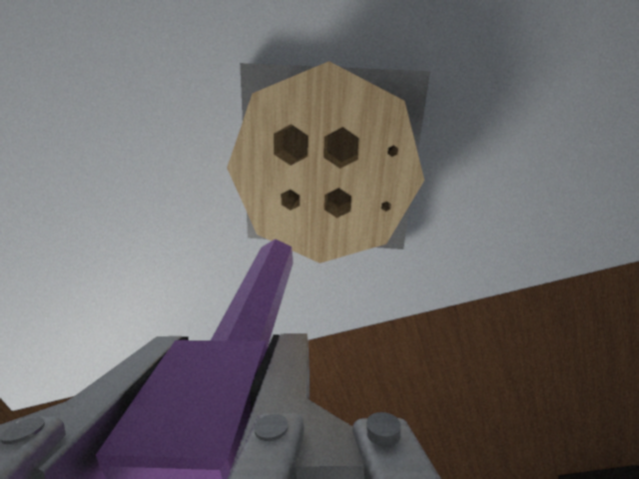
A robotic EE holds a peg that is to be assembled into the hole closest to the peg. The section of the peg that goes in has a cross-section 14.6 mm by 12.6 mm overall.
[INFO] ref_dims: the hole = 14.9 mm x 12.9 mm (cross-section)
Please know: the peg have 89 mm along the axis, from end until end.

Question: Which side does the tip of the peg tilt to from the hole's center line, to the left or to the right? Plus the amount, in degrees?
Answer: 2° left

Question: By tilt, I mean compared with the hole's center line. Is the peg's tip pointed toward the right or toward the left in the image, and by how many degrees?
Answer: Toward the left, 2°

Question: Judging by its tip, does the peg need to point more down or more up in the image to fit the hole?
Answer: down

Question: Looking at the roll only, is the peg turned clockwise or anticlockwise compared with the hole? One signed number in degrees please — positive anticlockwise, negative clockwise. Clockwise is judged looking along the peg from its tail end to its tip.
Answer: +5
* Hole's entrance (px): (290, 199)
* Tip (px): (277, 255)
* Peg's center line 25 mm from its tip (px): (263, 287)
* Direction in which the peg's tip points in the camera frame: [0.05, -0.41, 0.91]
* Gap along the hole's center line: 89 mm
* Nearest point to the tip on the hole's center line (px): (251, 253)
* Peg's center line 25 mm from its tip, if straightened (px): (261, 284)
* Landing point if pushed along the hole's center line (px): (306, 200)
